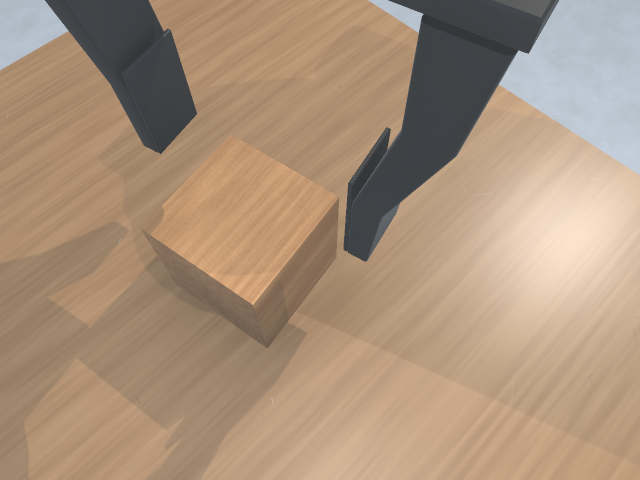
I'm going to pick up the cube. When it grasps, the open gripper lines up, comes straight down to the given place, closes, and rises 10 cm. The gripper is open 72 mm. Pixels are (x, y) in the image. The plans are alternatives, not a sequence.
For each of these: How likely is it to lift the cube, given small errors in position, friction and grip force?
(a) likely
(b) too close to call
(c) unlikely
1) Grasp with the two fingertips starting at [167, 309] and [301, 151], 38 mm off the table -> a
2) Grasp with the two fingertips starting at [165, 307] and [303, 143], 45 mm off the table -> b
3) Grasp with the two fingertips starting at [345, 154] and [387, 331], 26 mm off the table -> c
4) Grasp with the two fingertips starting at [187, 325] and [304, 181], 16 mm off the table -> a
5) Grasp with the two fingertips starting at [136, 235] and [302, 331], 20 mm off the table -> a
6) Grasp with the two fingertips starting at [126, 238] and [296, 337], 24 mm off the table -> a
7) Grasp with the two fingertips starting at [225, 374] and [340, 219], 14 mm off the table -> a
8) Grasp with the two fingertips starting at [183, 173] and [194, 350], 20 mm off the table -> c
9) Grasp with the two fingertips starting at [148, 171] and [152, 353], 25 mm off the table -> c
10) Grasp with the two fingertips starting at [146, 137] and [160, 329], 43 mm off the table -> c
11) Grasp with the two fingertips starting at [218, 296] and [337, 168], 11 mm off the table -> c
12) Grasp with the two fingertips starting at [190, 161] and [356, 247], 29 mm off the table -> a
